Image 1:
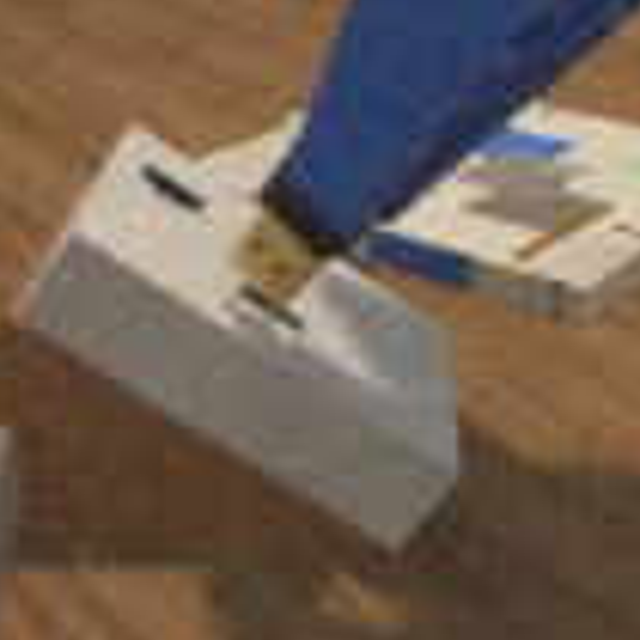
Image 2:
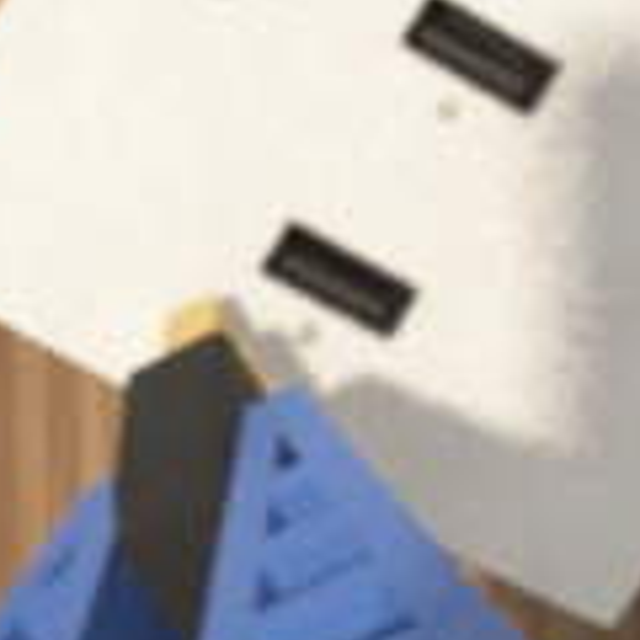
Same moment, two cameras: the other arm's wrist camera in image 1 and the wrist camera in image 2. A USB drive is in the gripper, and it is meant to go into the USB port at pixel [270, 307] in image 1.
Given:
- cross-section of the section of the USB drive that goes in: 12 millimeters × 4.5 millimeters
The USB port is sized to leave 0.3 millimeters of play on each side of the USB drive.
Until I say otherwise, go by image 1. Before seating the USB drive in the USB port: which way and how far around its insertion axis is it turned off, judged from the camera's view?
clockwise 30°

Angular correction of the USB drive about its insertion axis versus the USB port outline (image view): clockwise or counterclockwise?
counterclockwise

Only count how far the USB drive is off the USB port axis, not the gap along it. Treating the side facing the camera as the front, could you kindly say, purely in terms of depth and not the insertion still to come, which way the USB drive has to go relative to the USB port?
Toward the back

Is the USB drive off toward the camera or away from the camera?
toward the camera

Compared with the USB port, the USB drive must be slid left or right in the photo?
Right

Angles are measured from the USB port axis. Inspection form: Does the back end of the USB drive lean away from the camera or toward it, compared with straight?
The back end leans 5° toward the camera.

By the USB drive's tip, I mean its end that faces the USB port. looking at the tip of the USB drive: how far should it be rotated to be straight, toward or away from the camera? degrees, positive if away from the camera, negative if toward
-5°
